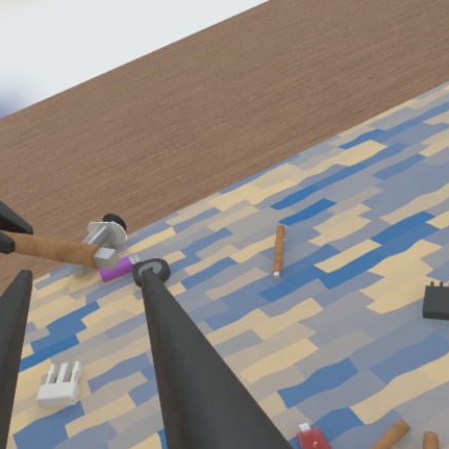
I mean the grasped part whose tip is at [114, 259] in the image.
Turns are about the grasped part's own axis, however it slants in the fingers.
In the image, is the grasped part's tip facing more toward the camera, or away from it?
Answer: Toward
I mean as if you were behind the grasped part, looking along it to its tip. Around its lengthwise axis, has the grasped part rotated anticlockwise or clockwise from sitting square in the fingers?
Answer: Clockwise
